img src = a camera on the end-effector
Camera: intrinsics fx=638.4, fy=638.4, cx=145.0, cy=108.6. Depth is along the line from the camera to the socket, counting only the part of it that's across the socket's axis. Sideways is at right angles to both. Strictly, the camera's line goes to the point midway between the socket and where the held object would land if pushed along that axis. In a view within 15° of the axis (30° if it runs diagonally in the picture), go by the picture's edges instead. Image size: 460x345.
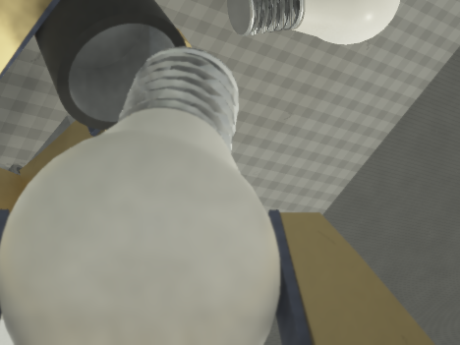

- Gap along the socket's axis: 4 mm
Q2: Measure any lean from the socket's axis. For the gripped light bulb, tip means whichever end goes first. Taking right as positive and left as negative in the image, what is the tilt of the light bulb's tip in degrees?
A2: 27°
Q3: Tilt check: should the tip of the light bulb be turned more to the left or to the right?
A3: left
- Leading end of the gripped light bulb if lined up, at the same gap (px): (133, 89)
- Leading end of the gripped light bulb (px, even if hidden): (186, 90)
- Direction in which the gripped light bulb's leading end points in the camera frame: [0.20, -0.57, 0.79]
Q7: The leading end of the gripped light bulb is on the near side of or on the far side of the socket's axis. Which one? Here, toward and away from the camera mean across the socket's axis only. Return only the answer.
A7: Far side
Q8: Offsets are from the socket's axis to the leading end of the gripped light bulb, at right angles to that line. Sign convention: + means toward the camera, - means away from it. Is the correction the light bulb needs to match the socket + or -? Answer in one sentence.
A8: The correction is +.
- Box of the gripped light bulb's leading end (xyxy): [139, 48, 235, 129]
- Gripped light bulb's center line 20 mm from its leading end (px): (164, 173)
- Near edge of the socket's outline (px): (97, 34)
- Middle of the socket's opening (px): (124, 74)
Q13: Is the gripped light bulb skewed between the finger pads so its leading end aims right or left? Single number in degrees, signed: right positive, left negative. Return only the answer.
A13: +12
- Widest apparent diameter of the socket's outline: 115 px
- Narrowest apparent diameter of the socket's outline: 92 px
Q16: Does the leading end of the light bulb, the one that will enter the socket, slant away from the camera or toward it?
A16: away
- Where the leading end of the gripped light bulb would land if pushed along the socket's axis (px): (177, 76)
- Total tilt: 30 deg
